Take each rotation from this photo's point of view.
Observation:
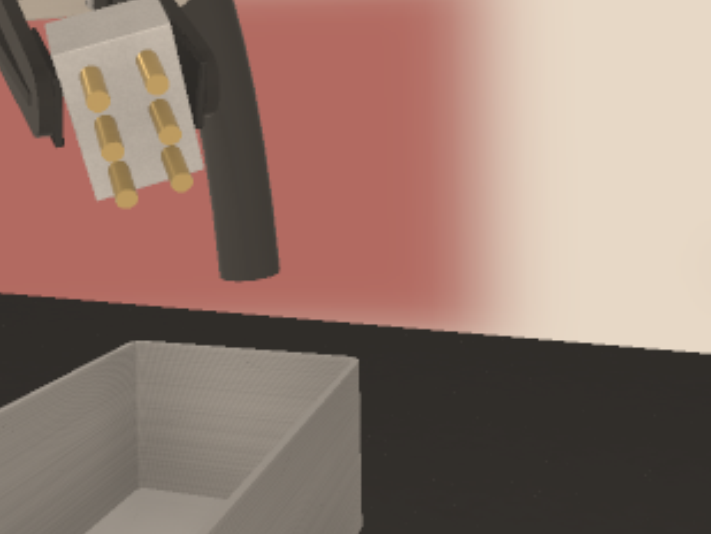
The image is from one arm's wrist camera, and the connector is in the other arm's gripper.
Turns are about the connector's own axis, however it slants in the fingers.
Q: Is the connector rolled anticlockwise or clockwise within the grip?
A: anticlockwise
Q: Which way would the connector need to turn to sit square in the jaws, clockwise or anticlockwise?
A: clockwise
